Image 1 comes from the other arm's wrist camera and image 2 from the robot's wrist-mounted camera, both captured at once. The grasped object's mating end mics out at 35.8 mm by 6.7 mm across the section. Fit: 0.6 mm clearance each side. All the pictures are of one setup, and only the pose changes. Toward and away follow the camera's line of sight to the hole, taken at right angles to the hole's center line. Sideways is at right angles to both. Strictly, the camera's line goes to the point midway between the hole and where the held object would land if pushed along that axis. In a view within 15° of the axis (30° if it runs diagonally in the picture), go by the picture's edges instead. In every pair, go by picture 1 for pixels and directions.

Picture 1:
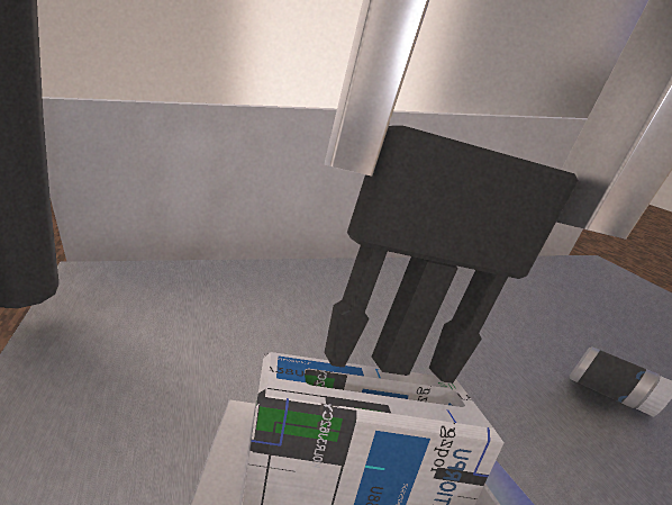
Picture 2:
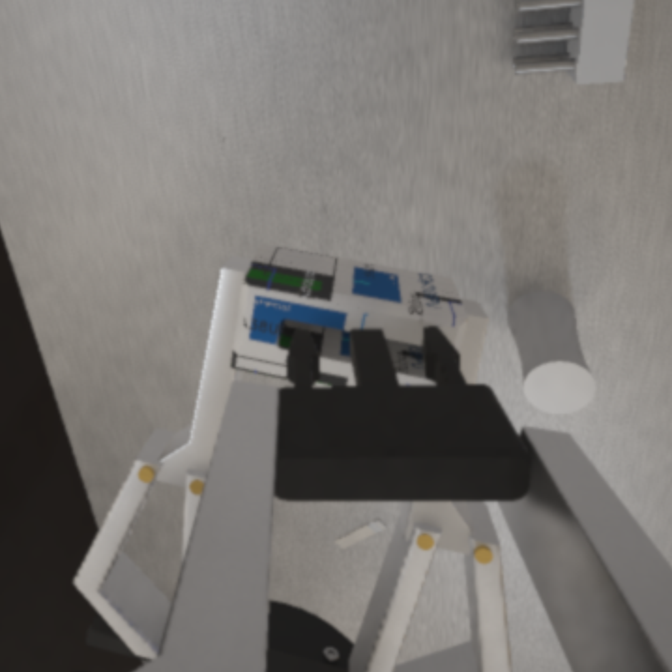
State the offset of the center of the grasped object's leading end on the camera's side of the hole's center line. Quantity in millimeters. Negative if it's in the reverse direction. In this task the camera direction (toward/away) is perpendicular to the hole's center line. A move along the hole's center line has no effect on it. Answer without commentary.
-4.2
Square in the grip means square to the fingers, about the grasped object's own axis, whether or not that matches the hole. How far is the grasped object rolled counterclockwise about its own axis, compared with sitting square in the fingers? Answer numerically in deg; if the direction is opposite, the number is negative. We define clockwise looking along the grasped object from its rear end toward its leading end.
11
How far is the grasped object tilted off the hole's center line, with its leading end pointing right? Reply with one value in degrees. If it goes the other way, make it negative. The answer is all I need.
-6
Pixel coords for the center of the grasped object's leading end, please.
(389, 367)
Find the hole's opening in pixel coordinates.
(382, 386)
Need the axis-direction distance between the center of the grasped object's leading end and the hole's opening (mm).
3.5

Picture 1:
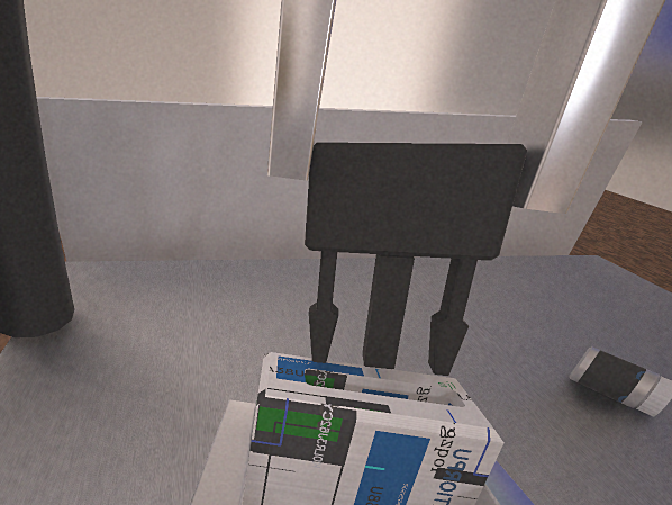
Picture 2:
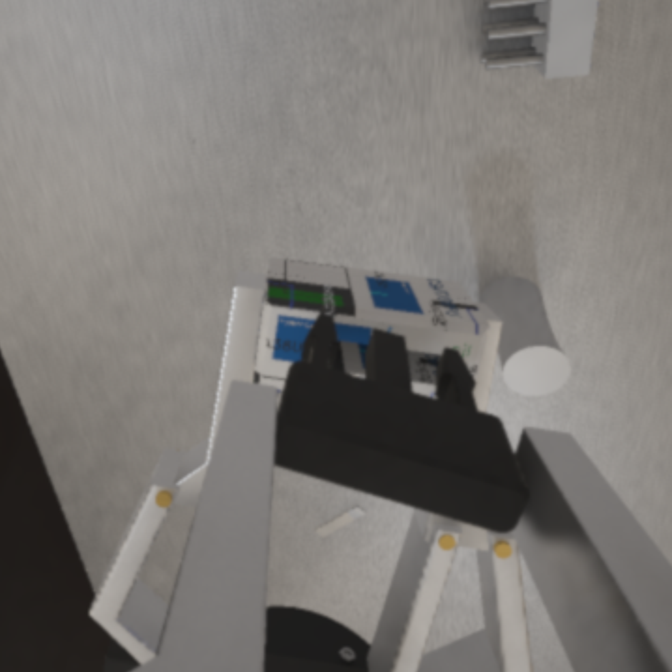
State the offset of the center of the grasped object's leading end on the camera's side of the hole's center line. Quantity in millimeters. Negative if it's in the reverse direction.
-5.7
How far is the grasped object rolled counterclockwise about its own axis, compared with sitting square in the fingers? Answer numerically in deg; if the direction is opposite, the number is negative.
-5
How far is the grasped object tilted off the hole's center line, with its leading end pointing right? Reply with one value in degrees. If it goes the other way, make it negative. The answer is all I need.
5
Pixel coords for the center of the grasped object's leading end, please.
(377, 362)
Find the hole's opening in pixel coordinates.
(382, 386)
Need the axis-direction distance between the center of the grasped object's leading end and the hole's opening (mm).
3.3

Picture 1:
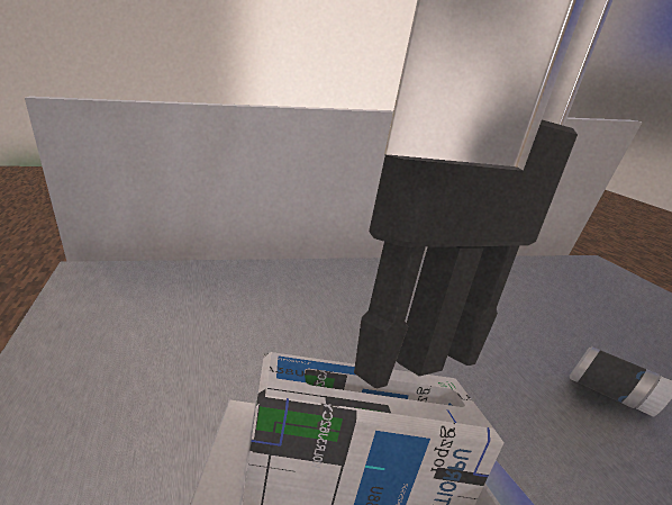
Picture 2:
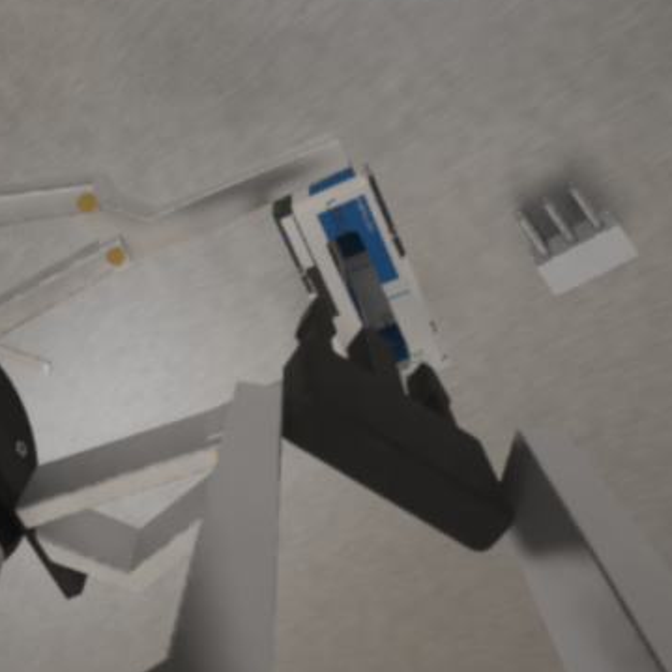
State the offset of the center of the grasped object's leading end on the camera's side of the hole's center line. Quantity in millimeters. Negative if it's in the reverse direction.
1.8
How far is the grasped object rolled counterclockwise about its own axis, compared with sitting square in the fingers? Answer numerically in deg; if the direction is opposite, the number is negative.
-24
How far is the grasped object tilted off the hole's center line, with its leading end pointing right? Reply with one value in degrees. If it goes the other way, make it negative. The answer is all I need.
1
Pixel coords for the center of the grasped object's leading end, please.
(418, 367)
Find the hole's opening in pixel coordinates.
(382, 386)
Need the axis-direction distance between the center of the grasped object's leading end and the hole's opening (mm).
8.2

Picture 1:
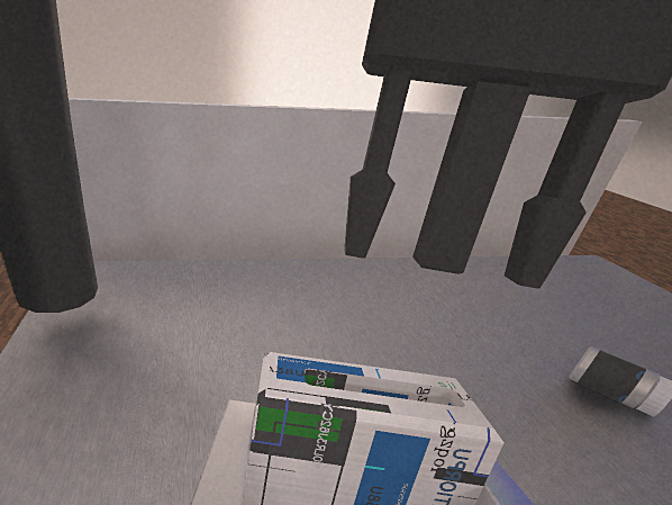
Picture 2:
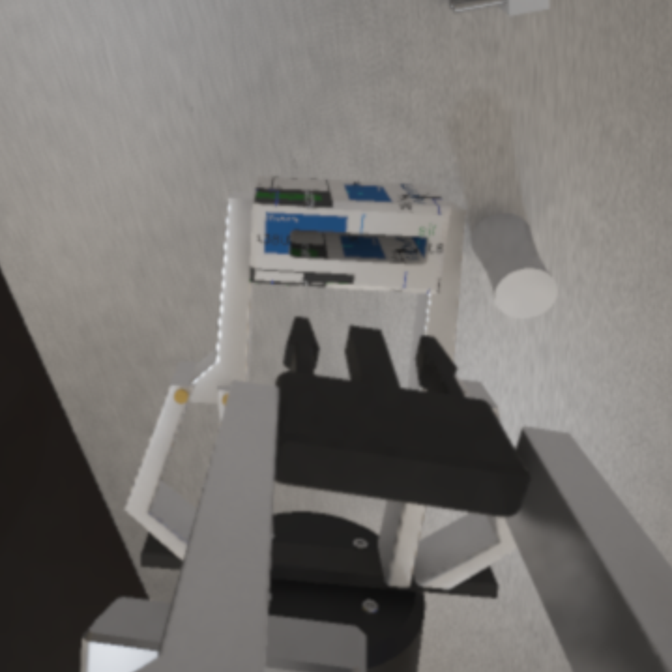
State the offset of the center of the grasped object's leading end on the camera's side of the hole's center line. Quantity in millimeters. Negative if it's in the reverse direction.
11.5
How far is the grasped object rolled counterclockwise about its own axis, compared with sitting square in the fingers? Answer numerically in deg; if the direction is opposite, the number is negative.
0
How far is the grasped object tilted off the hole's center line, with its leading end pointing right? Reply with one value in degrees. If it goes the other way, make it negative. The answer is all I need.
-1
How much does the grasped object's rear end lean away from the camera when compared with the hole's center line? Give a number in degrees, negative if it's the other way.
0
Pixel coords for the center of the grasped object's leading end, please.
(435, 267)
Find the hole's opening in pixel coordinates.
(382, 386)
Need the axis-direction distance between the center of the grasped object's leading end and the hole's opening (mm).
32.1

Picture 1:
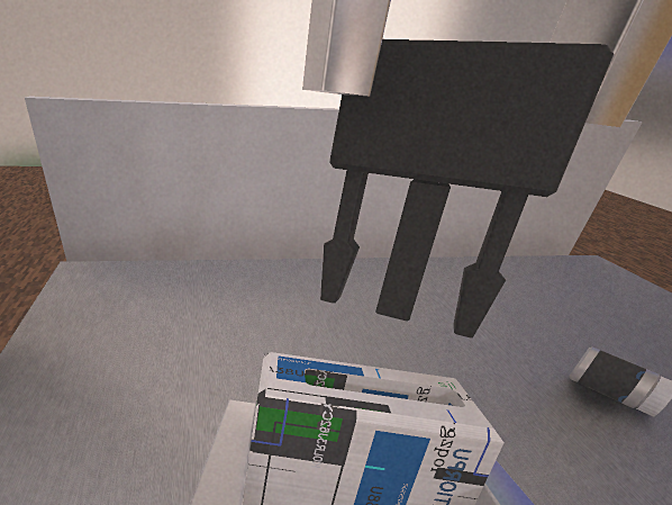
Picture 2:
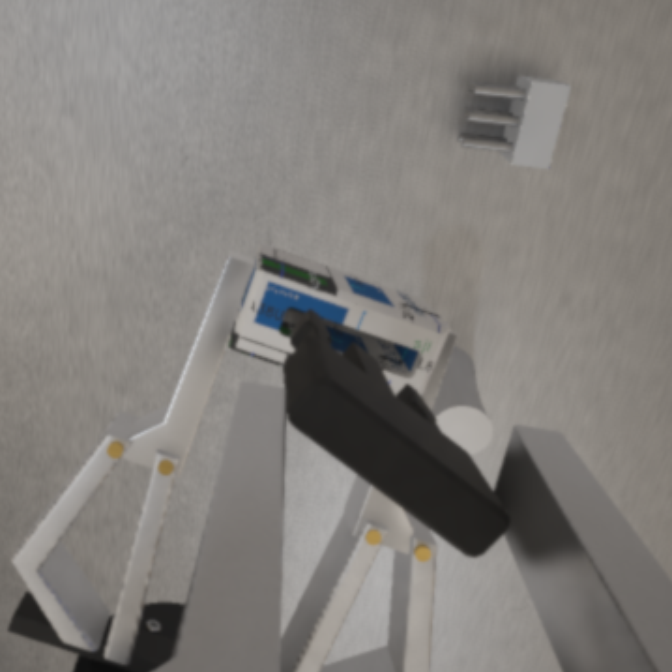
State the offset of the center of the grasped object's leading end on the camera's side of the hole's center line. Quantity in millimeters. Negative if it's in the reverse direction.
-0.6
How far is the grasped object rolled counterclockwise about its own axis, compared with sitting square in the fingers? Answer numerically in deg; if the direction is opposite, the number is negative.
-30
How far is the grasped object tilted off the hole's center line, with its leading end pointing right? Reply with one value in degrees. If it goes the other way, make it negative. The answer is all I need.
-1
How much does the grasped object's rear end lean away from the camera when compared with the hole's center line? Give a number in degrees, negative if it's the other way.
0
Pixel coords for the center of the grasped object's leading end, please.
(393, 313)
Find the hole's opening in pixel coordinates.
(382, 386)
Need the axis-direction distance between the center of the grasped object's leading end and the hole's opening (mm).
18.1
